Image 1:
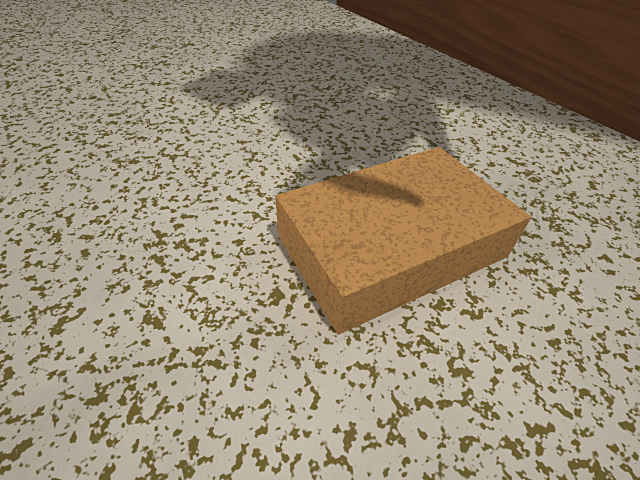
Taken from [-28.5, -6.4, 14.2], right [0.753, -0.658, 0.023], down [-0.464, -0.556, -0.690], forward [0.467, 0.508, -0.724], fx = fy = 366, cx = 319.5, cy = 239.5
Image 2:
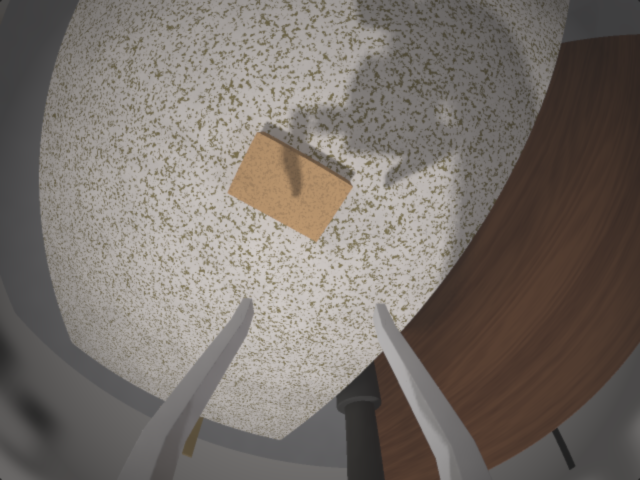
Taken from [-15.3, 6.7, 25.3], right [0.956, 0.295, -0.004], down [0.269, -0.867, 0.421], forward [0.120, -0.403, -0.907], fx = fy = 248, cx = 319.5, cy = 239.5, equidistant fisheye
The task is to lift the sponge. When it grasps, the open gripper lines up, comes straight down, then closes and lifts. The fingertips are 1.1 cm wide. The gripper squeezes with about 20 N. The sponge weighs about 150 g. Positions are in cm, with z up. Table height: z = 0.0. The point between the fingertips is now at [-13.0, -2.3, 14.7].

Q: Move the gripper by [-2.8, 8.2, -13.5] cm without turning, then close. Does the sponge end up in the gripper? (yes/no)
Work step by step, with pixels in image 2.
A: Open fingertips: [278, 137] and [350, 139]
Their height above the table: 1.2 cm
Way in: a finger hits the sponge at [269, 143].
Answer: no

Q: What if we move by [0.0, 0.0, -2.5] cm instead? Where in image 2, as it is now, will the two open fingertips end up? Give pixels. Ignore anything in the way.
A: [261, 282] and [367, 286]

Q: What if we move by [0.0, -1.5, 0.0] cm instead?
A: [250, 323] and [364, 328]
